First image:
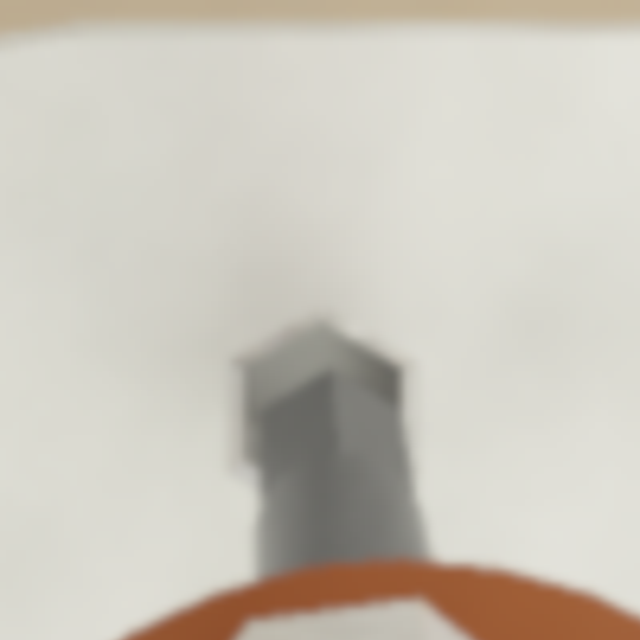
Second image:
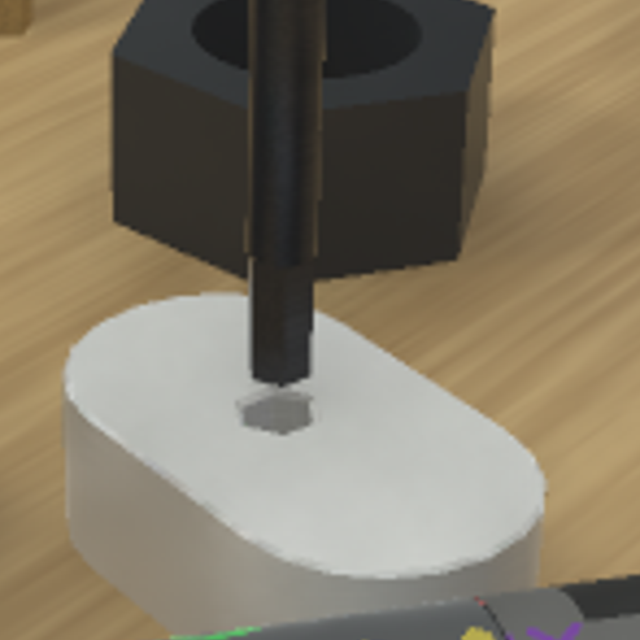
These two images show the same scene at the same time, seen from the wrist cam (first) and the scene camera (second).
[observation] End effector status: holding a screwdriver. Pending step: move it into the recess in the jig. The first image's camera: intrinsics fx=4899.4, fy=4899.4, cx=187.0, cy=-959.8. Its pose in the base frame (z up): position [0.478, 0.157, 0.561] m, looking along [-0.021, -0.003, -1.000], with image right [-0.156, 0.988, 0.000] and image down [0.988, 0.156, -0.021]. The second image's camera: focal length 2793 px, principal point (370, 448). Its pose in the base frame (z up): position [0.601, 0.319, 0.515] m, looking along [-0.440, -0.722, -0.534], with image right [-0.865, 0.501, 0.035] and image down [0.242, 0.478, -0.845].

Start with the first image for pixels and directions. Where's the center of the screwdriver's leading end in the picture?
(330, 448)

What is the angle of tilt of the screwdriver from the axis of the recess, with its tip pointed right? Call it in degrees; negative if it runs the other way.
0

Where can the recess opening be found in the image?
(323, 418)

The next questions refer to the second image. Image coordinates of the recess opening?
(277, 410)

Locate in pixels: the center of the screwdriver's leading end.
(279, 372)

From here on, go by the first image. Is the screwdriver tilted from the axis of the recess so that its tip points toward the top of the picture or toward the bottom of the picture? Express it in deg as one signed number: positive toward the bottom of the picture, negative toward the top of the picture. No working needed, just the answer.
0

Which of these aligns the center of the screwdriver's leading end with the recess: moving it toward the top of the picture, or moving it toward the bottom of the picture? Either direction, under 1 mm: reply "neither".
neither

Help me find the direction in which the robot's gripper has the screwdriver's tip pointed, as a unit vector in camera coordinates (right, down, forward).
[0.00, 0.02, 1.00]

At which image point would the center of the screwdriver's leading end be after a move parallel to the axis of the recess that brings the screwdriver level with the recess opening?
(327, 420)

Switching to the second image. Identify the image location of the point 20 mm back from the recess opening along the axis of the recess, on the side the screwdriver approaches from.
(282, 164)

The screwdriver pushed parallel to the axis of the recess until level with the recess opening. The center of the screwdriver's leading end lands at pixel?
(278, 411)

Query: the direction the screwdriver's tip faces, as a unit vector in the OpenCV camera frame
[-0.04, 0.85, 0.53]

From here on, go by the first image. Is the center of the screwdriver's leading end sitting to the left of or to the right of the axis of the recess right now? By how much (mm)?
0.1 mm right

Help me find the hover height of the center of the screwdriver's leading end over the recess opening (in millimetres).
3.3

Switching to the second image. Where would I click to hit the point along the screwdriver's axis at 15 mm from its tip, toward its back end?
(283, 186)
